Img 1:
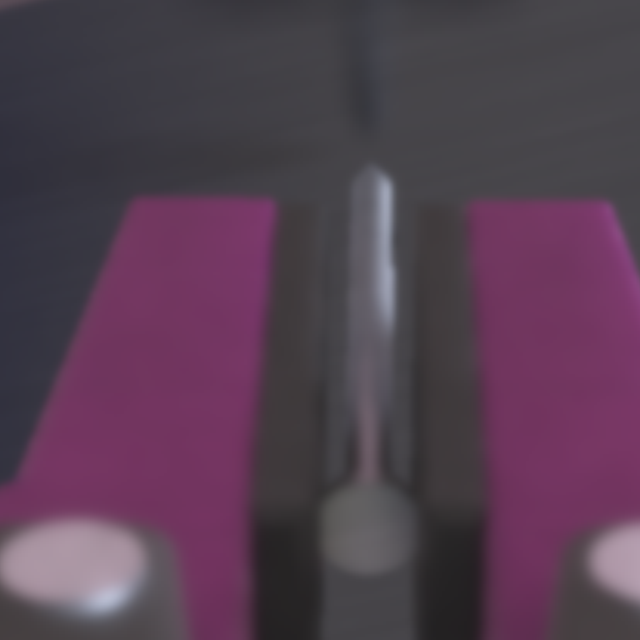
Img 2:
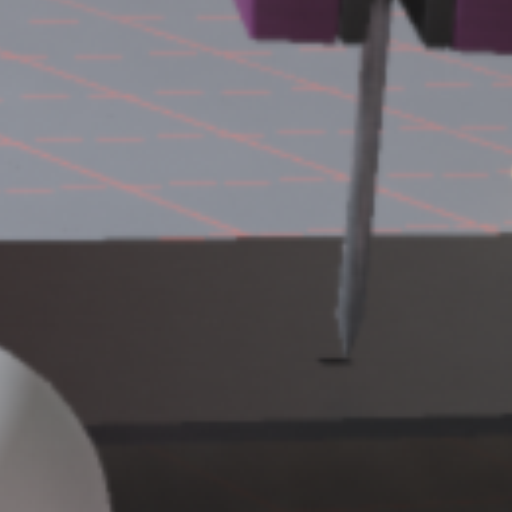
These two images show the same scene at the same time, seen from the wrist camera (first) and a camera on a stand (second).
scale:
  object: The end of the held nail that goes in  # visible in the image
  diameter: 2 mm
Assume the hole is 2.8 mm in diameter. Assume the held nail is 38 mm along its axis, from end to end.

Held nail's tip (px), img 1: (371, 166)
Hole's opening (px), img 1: (371, 238)
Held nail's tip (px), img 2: (346, 355)
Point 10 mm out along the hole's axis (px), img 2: (342, 234)
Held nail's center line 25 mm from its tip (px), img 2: (376, 37)
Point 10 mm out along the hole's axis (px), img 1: (374, 331)
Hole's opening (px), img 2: (335, 361)
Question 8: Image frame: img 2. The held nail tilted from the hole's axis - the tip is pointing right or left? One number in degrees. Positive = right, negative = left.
-2
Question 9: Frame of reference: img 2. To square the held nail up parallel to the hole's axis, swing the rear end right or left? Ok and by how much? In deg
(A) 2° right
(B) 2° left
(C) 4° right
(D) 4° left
B
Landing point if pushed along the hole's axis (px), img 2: (345, 376)
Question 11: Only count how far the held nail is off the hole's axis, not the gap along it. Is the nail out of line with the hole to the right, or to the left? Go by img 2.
right
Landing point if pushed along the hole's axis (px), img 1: (370, 152)
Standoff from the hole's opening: 1.7 mm
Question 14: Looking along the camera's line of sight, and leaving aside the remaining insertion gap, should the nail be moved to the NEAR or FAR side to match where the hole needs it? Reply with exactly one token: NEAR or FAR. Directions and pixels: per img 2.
FAR
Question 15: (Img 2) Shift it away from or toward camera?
Away
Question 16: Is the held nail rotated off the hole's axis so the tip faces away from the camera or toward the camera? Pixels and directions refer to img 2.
Away
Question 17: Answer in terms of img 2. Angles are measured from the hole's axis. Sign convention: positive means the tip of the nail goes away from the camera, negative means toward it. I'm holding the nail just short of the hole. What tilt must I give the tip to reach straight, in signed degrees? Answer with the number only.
-5
